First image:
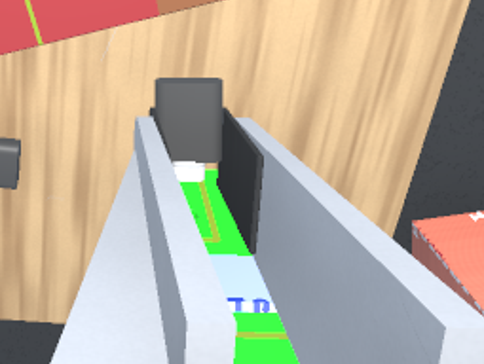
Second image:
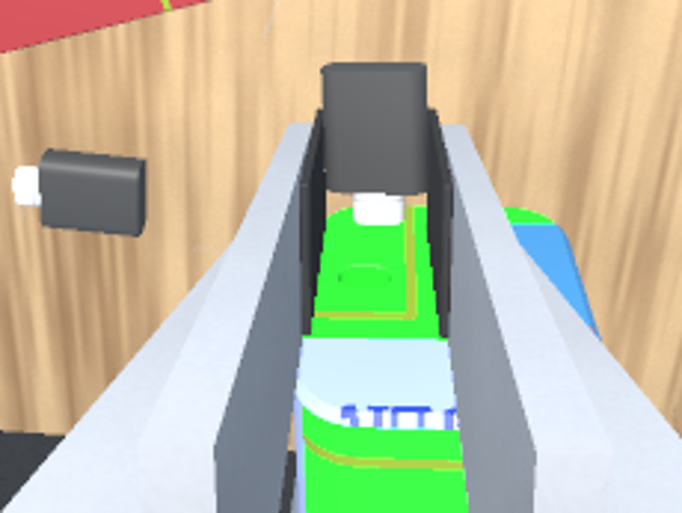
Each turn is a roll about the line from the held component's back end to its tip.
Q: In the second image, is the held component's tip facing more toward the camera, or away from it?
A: away
